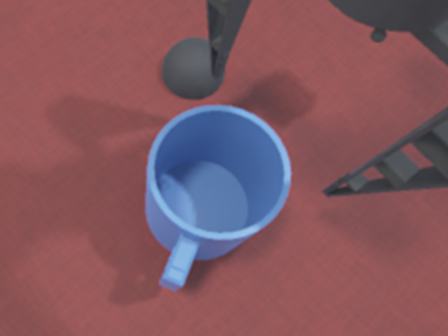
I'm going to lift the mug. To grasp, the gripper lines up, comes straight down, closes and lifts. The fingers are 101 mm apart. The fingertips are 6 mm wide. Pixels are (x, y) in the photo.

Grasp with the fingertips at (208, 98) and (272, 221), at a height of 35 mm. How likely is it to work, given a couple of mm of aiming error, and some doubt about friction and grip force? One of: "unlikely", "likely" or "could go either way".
unlikely
